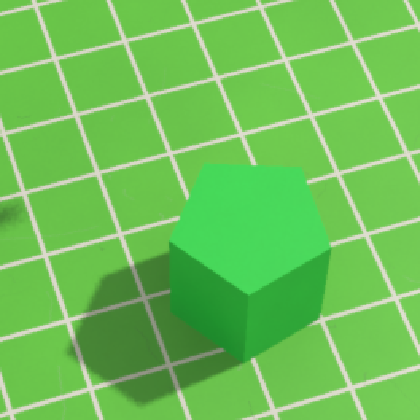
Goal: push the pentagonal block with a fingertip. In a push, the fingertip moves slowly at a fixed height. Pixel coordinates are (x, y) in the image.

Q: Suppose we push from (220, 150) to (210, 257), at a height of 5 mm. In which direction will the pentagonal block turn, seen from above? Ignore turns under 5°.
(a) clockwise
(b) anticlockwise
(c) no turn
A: b
